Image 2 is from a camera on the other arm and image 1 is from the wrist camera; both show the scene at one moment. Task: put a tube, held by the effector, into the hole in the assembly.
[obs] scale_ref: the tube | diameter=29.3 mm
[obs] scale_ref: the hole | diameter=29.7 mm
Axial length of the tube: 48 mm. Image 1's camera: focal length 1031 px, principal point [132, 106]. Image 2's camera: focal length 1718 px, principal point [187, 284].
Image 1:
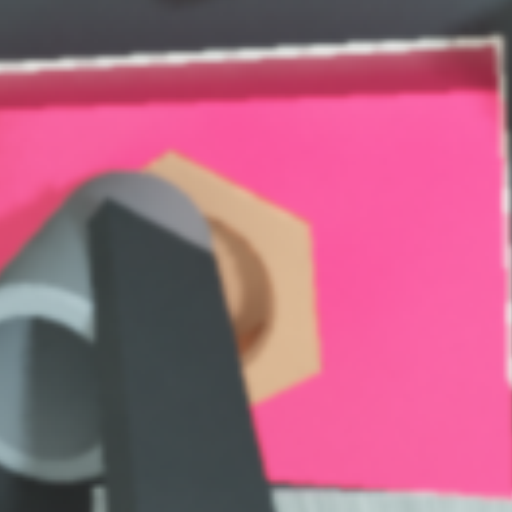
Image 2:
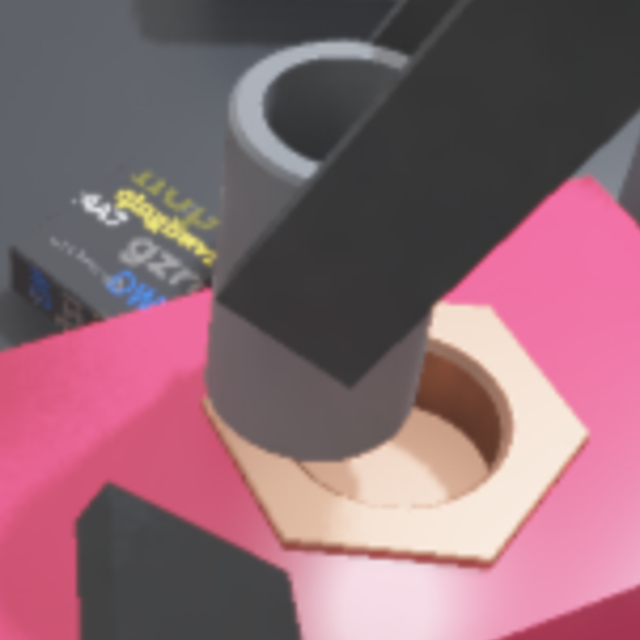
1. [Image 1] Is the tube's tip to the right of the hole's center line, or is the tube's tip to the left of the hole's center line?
Left

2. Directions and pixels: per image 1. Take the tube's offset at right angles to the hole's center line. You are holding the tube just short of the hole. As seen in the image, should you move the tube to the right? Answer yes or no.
Yes

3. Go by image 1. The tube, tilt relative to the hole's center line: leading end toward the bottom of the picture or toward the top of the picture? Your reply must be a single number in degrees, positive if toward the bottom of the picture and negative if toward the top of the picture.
-1

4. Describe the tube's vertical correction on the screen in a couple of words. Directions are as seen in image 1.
Move it down

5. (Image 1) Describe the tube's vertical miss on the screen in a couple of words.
Too far up

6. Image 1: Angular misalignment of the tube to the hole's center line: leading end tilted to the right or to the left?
Left

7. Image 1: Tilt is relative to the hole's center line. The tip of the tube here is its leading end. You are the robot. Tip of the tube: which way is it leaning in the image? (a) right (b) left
b

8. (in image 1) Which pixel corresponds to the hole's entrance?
[183, 297]

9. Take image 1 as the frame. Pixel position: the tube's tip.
[132, 248]

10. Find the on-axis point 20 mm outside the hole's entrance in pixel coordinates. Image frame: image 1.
[150, 349]

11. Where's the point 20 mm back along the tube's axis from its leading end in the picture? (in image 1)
[99, 297]

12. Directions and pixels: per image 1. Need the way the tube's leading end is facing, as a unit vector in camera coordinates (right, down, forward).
[0.26, -0.27, 0.93]

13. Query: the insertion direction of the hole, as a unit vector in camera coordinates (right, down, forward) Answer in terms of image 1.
[0.31, -0.24, 0.92]

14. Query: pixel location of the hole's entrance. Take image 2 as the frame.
[393, 415]

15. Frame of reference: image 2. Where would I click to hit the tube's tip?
[309, 380]

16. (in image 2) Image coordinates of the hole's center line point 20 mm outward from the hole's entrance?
[406, 311]

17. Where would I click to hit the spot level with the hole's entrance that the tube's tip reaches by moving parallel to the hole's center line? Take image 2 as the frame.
[309, 385]

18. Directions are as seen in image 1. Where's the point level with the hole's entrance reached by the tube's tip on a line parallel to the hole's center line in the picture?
[134, 245]
